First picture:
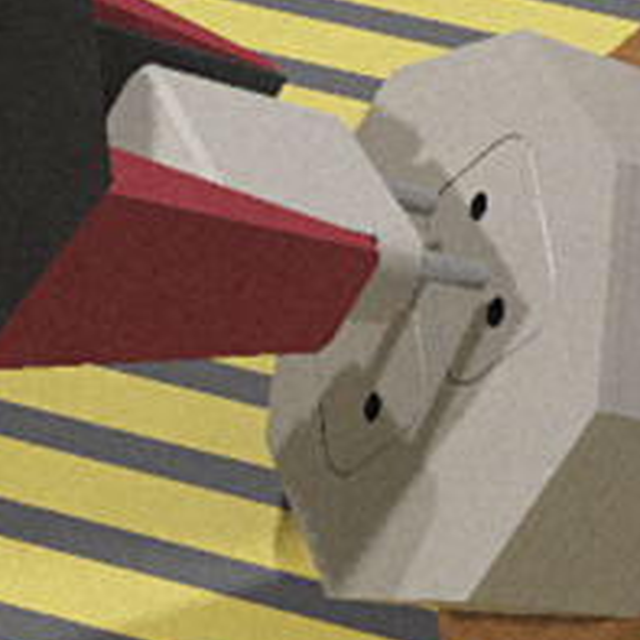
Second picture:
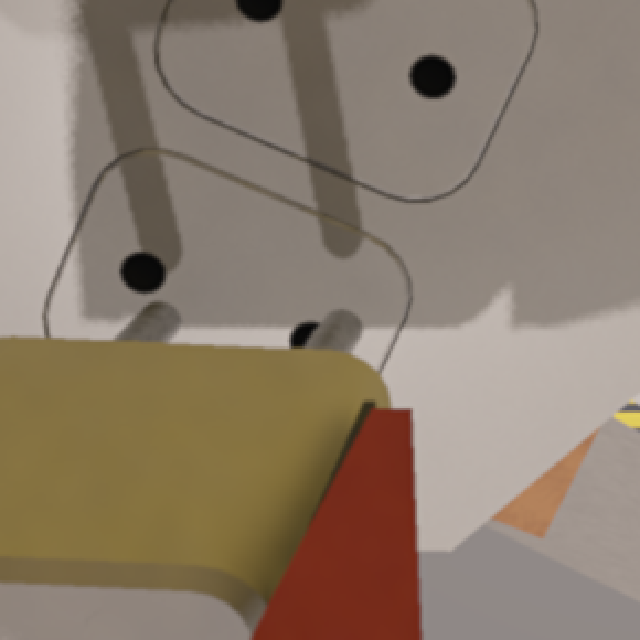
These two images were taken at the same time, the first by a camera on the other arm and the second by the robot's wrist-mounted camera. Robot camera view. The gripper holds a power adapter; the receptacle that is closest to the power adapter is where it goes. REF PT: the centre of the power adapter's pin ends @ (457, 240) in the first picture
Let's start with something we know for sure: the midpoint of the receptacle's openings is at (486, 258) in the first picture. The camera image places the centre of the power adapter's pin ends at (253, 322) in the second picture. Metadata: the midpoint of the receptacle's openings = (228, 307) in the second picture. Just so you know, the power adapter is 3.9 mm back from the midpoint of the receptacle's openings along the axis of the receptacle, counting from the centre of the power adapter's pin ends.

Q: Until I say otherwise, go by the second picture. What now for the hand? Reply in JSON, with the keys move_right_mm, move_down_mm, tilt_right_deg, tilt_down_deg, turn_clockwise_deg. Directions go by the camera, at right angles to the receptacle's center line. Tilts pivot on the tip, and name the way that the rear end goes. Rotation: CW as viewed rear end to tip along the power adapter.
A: {"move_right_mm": -3.7, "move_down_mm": 0.0, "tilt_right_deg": 4, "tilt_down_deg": -1, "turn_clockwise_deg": 24}
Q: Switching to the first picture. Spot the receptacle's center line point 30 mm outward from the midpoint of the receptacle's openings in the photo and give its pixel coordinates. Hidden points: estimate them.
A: (322, 218)
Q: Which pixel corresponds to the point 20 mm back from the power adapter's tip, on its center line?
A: (353, 216)
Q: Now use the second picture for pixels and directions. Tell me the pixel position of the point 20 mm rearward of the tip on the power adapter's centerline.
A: (177, 419)
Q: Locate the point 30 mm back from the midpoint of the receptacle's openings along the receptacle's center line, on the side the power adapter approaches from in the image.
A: (125, 451)
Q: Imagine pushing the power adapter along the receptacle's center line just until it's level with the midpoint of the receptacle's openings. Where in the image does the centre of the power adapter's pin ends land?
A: (263, 306)
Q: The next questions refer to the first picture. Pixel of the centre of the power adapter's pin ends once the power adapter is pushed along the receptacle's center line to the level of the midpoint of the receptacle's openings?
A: (477, 245)
